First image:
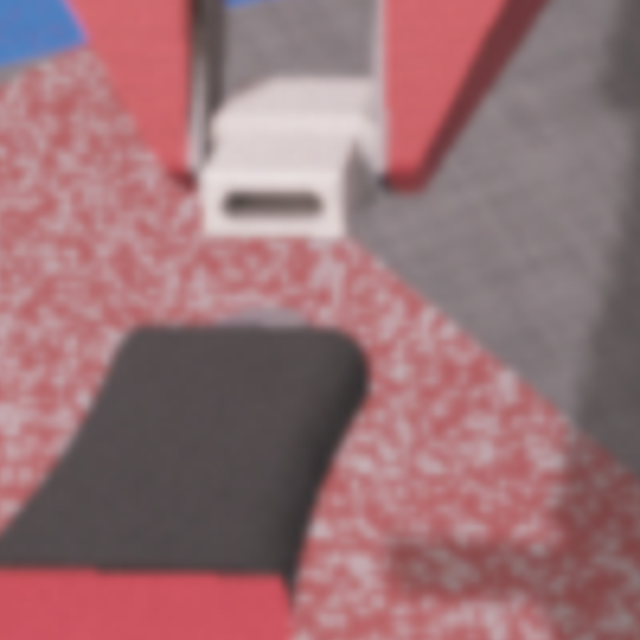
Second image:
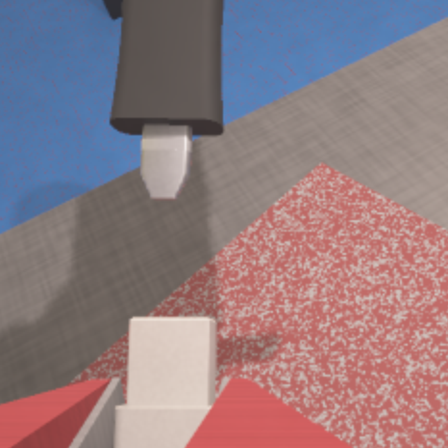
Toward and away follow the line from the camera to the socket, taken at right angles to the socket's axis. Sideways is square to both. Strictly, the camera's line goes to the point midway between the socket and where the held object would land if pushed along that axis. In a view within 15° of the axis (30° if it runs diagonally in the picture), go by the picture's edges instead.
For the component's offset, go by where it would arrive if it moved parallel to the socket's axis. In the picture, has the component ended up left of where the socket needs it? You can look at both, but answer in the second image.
Yes
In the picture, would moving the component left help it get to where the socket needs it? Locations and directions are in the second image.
No
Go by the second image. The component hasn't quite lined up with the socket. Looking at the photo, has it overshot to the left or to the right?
It has overshot to the left.
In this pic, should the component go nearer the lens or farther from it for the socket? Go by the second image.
Nearer
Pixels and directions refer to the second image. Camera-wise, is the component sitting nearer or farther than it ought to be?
farther
